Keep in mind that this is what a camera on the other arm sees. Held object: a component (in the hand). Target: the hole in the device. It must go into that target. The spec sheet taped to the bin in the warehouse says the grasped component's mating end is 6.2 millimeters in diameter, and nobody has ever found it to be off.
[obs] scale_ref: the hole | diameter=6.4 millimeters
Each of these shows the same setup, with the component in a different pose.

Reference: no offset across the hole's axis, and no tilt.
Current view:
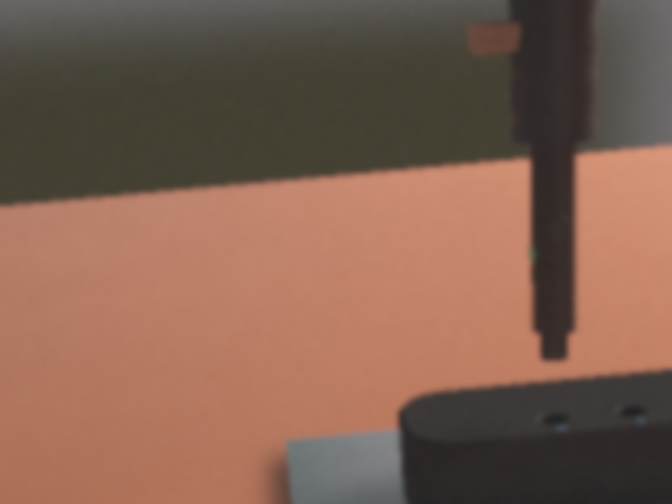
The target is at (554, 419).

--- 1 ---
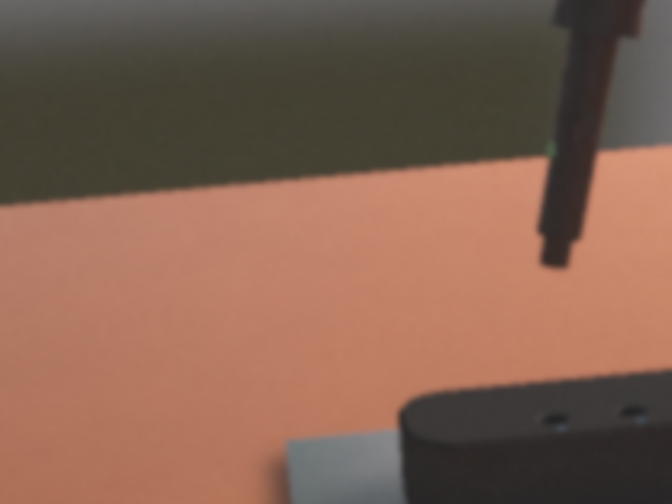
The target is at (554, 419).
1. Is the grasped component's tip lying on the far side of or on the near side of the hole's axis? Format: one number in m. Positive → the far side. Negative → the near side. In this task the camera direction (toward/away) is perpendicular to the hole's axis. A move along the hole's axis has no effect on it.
-0.002
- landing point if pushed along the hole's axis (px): (554, 423)
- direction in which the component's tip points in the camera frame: [-0.13, 0.88, 0.46]

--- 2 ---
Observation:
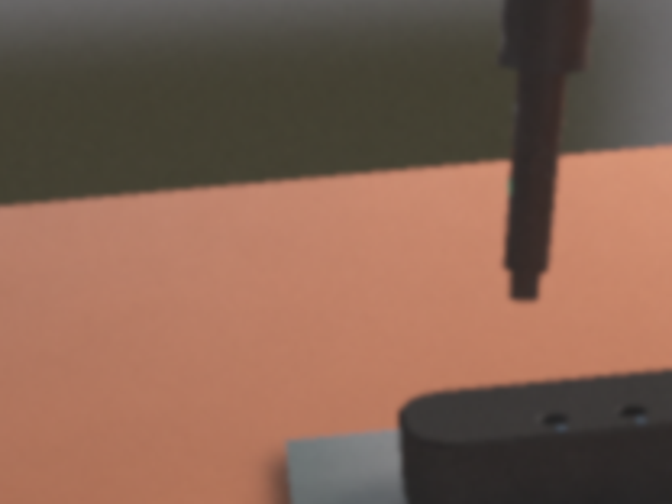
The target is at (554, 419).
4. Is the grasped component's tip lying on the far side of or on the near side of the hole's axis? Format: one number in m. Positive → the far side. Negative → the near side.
-0.005
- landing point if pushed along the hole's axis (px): (525, 427)
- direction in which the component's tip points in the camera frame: [-0.04, 0.87, 0.48]

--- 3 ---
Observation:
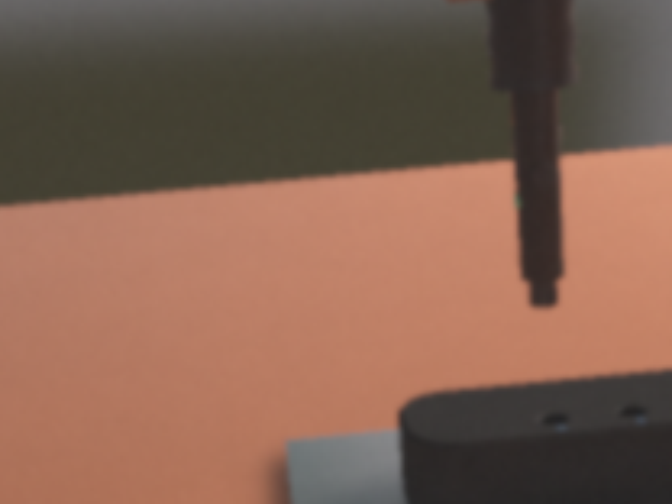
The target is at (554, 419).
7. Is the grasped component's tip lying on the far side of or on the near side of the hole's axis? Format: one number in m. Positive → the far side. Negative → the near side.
0.005
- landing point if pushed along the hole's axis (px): (544, 411)
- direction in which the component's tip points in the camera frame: [0.09, 0.87, 0.49]

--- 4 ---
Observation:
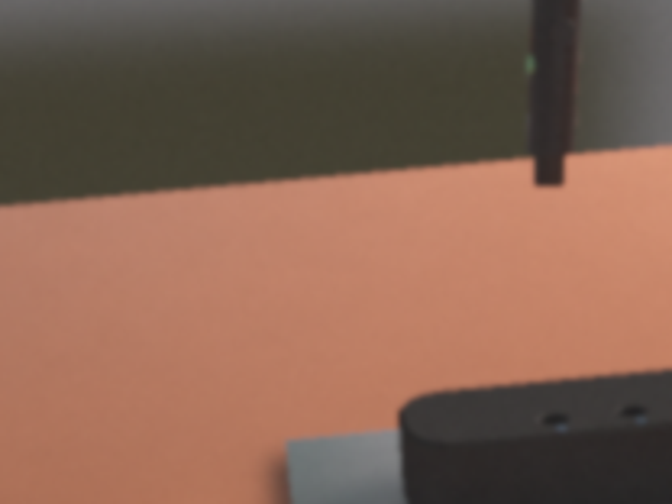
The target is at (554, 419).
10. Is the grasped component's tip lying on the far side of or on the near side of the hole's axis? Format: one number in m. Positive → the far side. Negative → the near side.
-0.001
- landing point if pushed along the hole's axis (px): (550, 421)
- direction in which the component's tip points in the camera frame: [-0.01, 0.92, 0.39]
